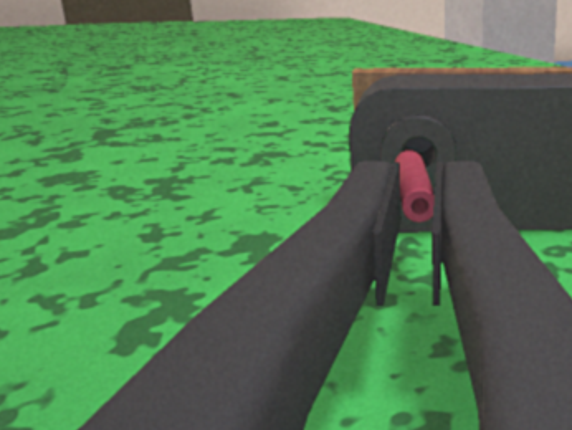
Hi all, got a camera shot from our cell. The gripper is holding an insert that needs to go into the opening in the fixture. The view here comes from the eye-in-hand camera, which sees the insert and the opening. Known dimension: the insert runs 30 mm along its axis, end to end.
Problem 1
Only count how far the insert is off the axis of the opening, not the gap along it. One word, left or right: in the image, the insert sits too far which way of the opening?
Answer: left
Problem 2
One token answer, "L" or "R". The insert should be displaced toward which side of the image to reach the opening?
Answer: R
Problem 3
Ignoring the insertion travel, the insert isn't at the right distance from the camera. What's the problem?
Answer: It's too far from the camera.
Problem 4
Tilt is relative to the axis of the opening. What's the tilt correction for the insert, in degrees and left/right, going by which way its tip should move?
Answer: 6° right
